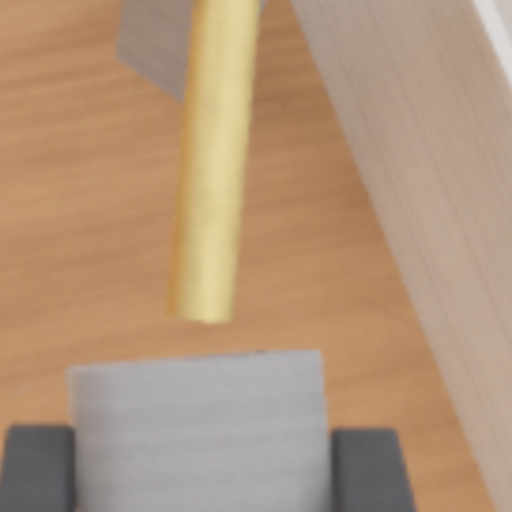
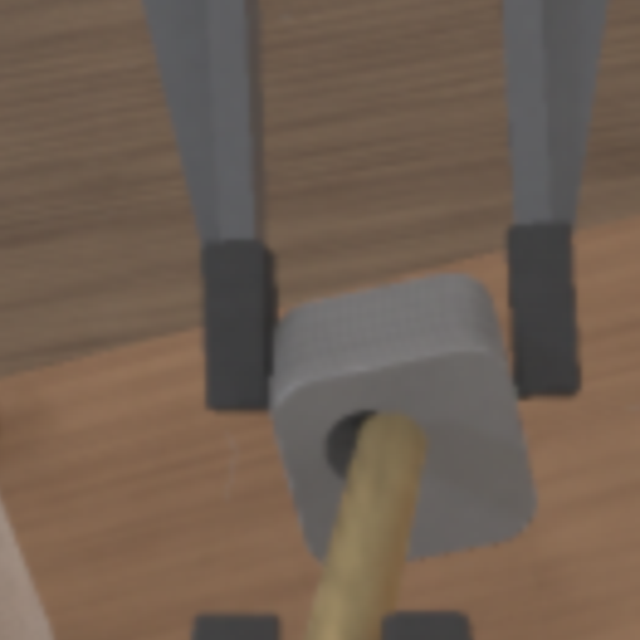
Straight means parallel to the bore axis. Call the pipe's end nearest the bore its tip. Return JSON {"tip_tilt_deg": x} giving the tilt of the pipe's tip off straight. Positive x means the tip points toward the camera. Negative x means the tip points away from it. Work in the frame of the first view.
{"tip_tilt_deg": -2}
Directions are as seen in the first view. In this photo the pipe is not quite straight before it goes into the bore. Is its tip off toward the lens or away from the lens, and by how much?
Away from the lens, 2°
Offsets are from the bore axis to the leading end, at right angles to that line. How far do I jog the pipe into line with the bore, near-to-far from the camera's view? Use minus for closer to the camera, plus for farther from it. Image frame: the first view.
+3.4 mm
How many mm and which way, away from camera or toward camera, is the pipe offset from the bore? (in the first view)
3.4 mm toward the camera.
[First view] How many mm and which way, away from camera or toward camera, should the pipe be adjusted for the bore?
3.4 mm away from the camera.
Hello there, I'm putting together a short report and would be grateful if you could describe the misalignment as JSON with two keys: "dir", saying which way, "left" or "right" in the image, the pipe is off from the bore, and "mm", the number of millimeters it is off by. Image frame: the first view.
{"dir": "left", "mm": 2.9}
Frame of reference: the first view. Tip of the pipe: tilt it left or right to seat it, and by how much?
Right by 10°
